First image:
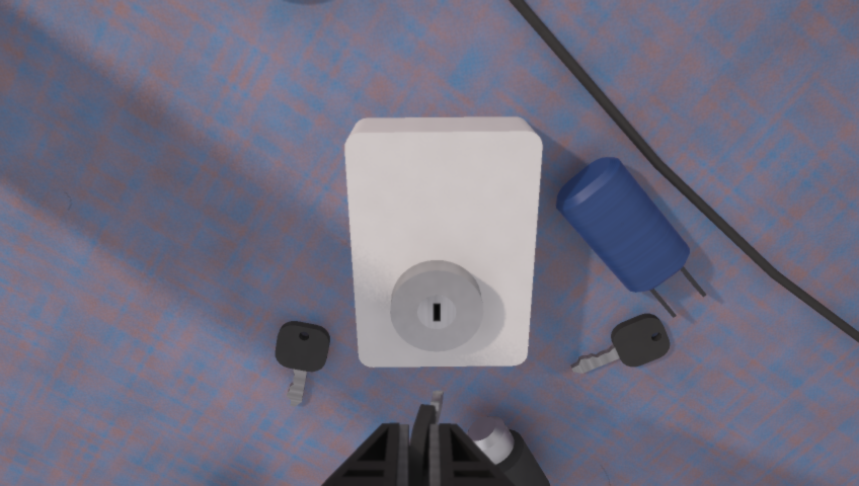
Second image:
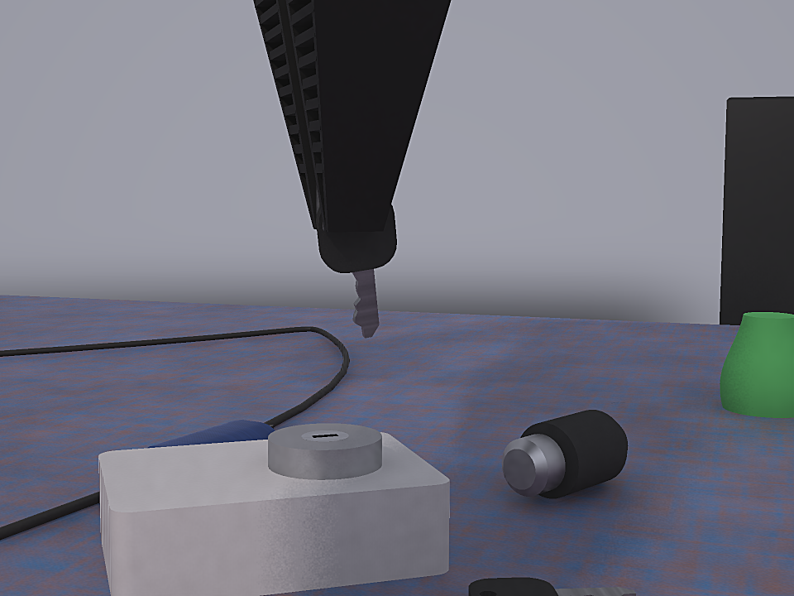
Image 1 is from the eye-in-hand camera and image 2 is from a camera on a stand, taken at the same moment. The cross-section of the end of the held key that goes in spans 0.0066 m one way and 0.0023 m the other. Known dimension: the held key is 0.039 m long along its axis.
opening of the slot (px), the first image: [436, 312]
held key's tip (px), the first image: [439, 393]
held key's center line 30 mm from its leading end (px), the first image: [421, 456]
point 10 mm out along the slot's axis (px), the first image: [437, 328]
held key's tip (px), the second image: [367, 336]
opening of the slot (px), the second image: [325, 436]
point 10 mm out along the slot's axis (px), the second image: [324, 399]
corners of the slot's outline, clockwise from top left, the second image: [311, 435], [336, 434], [338, 436], [313, 438]
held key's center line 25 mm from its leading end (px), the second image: [358, 246]
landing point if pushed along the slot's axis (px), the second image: [367, 432]
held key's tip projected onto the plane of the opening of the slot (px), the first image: [437, 343]
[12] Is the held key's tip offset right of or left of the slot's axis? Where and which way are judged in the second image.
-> right
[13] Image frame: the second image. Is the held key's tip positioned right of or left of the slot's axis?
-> right
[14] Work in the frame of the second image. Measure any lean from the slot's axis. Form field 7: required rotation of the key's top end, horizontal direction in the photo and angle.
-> Right, 6°
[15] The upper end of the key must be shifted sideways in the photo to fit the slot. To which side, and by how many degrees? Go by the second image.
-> Right, 6°
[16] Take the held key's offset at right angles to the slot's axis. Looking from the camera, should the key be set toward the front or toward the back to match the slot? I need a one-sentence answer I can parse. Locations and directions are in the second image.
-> It should be set toward the front.
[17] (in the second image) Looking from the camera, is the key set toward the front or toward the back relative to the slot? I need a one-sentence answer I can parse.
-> It is set toward the back.
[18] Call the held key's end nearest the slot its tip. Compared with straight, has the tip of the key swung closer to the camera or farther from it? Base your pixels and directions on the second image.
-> farther
